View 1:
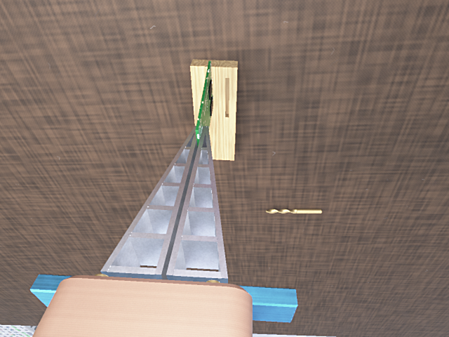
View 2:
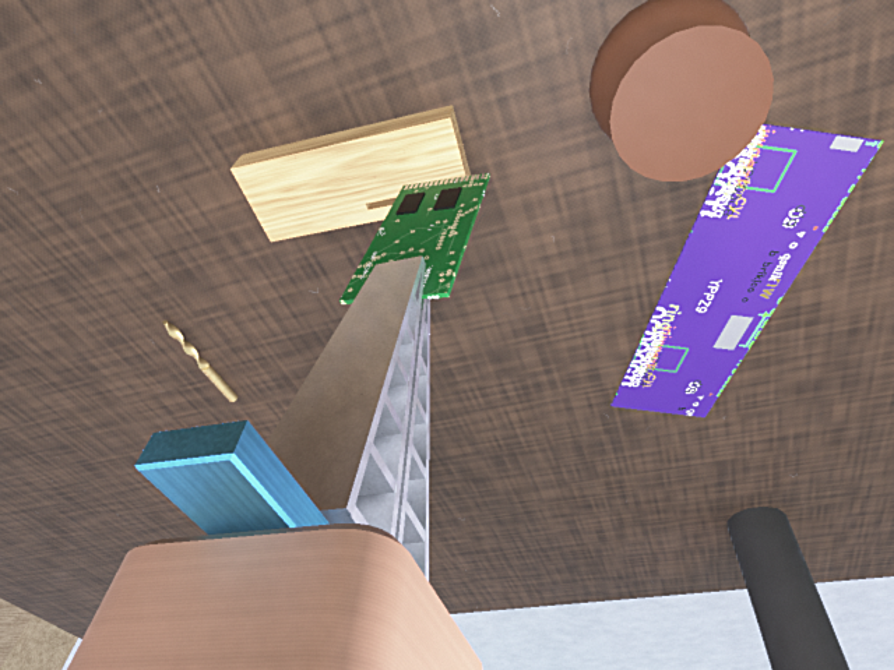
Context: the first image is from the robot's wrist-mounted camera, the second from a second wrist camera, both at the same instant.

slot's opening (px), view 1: (227, 98)
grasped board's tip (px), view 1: (211, 81)
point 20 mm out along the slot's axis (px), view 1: (225, 111)
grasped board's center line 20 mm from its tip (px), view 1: (208, 99)
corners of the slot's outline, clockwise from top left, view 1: (225, 77), (229, 77), (228, 117), (225, 117)
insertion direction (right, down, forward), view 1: [0.05, -0.66, 0.75]
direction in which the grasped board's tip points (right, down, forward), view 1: [0.05, -0.77, 0.64]
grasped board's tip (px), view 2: (445, 180)
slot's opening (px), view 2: (406, 198)
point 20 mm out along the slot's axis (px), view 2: (400, 224)
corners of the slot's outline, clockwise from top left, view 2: (365, 203), (447, 186), (449, 193), (367, 210)
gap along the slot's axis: 14.2 mm
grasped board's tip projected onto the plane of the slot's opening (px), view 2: (448, 163)
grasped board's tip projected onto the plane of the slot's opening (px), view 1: (213, 73)

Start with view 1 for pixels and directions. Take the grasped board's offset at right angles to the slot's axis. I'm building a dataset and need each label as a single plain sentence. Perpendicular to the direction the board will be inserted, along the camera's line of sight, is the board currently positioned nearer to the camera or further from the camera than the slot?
It is positioned nearer to the camera.

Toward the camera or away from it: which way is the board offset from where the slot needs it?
Toward

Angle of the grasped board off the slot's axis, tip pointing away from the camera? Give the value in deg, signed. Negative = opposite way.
-9

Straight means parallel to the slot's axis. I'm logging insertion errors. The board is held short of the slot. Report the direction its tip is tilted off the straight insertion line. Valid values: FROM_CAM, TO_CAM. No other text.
TO_CAM

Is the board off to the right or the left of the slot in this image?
The left

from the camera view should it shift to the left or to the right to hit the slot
to the right

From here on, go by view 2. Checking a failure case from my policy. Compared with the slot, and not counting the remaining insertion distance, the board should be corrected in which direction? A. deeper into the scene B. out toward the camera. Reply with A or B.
A

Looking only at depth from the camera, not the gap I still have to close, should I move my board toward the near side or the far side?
Toward the far side.
